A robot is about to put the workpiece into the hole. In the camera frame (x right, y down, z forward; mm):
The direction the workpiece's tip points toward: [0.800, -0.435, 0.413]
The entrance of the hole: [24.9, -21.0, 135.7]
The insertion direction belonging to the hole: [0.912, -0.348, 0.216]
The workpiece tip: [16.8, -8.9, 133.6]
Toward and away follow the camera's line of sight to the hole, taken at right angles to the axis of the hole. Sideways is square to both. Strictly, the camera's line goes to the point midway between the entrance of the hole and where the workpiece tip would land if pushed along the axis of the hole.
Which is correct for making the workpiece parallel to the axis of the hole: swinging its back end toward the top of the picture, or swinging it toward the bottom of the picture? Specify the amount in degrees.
up, 6 deg
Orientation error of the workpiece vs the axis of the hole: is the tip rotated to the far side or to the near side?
far side
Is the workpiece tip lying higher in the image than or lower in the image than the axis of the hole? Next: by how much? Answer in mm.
lower, 8.5 mm
